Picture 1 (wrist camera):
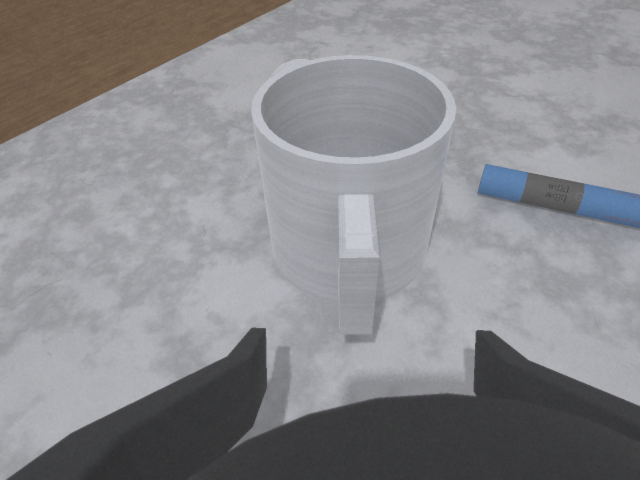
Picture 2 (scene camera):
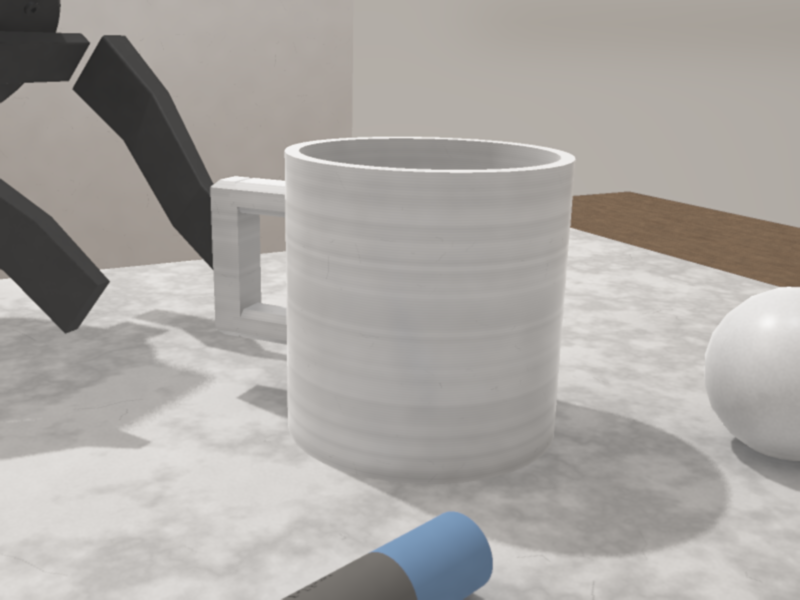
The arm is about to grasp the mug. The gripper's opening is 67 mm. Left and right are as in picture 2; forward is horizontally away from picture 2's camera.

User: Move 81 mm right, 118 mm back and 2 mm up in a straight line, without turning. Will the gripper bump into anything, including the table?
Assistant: Yes.
